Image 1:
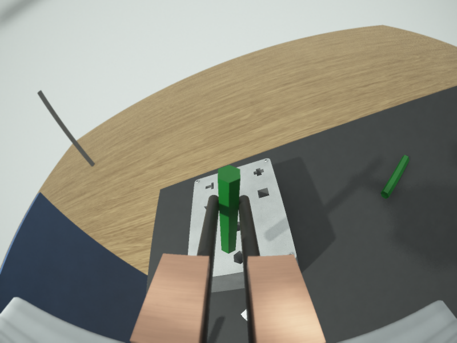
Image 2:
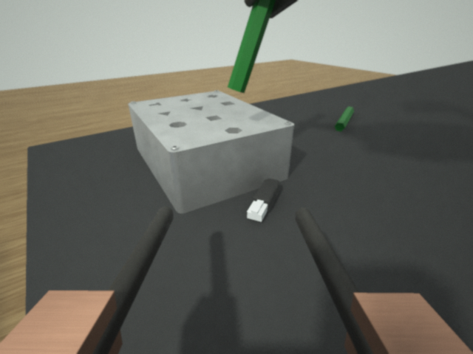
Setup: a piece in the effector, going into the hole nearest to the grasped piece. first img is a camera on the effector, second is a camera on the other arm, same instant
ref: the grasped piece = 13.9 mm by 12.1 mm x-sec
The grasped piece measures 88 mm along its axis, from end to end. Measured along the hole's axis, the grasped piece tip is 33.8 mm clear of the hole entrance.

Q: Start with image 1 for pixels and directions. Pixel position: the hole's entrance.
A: x=240, y=257
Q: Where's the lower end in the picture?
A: x=228, y=246
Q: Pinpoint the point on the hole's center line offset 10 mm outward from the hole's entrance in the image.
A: x=236, y=253
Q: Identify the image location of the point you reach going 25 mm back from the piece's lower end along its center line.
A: x=228, y=232
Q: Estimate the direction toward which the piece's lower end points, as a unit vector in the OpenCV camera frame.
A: [0.00, 0.72, 0.69]
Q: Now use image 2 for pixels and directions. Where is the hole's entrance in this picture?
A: x=233, y=130
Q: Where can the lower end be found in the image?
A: x=235, y=90
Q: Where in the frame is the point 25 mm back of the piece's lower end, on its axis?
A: x=246, y=56
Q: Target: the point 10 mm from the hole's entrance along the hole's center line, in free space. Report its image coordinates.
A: x=233, y=118
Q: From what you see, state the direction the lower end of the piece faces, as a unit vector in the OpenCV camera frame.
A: [-0.32, 0.88, 0.36]
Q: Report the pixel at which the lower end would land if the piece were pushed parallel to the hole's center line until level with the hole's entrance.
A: x=236, y=131
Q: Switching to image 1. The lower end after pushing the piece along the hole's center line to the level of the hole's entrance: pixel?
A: x=240, y=260
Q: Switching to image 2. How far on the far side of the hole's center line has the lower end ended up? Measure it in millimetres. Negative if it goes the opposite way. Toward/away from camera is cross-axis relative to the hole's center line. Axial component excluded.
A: -3.5
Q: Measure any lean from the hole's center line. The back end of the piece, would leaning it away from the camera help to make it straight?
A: No
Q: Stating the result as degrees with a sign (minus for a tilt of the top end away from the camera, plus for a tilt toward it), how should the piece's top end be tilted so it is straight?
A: +8°
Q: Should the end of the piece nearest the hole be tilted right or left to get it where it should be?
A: right
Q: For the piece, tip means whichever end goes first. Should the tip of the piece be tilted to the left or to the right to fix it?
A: The tip should be tilted to the right.
